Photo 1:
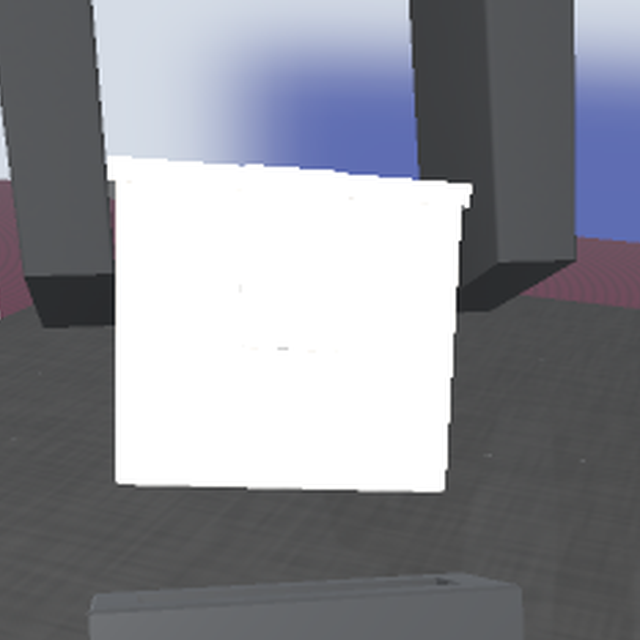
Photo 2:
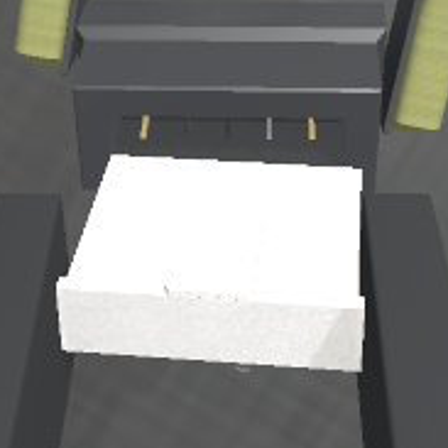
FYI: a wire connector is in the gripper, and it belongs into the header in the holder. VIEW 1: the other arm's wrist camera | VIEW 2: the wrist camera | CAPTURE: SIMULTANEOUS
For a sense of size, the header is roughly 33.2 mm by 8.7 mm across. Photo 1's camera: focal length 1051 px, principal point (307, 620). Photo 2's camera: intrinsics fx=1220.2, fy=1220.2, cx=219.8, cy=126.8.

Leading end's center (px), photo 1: (278, 485)
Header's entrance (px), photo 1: (297, 589)
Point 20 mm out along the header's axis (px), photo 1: (288, 396)
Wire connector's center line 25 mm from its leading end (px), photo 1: (286, 232)
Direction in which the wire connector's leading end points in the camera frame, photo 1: [-0.04, 0.98, 0.19]
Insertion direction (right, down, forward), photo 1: [0.04, 0.99, 0.12]
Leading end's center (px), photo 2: (235, 187)
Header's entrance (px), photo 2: (226, 143)
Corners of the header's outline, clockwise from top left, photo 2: (107, 115), (346, 118), (343, 169), (112, 166)
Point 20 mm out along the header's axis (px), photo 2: (220, 232)
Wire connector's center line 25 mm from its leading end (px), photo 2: (213, 303)
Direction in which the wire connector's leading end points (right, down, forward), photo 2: [0.11, -0.49, 0.86]
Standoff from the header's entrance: 11 mm
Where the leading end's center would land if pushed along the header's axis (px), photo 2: (237, 141)
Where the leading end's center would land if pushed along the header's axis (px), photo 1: (283, 590)
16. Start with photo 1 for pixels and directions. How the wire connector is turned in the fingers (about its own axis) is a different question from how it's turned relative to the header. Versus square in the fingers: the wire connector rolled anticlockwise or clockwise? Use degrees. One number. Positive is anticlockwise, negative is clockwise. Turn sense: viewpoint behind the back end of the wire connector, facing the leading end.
-0.6
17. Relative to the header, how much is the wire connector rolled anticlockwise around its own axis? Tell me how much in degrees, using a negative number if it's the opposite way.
-0.3
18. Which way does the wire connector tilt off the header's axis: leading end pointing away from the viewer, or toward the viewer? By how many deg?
Away, 3.9°
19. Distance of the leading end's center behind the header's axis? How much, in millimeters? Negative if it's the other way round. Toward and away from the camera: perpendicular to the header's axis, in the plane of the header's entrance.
-1
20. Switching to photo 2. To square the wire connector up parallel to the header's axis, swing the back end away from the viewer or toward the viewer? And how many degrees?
Away, 4.3°
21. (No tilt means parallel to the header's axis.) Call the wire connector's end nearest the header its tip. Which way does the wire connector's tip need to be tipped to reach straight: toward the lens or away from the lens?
Toward the lens, by 4.3°.
